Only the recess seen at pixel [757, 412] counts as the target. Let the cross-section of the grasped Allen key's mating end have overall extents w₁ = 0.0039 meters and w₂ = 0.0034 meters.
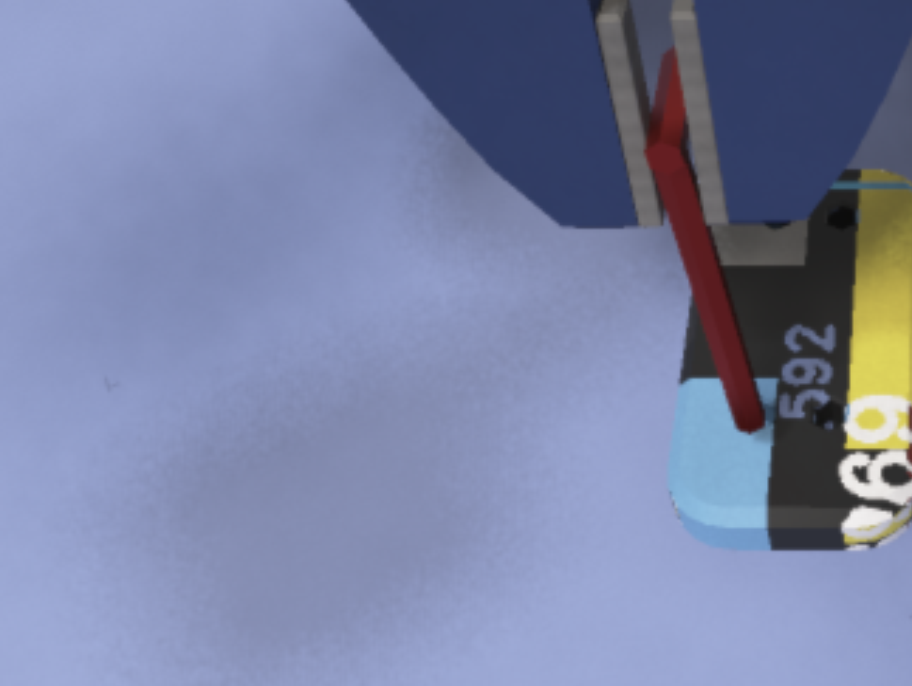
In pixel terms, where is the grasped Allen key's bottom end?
(751, 423)

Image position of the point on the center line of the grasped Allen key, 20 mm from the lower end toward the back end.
(713, 299)

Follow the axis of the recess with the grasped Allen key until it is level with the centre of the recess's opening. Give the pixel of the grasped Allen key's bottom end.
(755, 441)

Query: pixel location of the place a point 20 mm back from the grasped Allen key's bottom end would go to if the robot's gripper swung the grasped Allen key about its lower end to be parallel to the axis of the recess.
(729, 315)

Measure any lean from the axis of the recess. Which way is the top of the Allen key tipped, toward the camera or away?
away

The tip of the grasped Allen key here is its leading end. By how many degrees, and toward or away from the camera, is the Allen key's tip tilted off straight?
8 degrees, toward the camera.

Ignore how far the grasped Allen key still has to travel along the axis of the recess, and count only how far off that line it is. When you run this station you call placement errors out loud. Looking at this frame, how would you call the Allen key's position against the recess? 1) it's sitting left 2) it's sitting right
1

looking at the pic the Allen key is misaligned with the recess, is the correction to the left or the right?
to the right

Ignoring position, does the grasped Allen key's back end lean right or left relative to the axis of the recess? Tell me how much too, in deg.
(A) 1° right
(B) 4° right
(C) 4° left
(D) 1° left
C

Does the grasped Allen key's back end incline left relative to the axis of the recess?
Yes

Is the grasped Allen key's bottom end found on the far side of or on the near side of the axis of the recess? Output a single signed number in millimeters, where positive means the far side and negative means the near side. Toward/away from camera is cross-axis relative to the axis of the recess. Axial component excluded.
-4

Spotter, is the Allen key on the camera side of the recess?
Yes
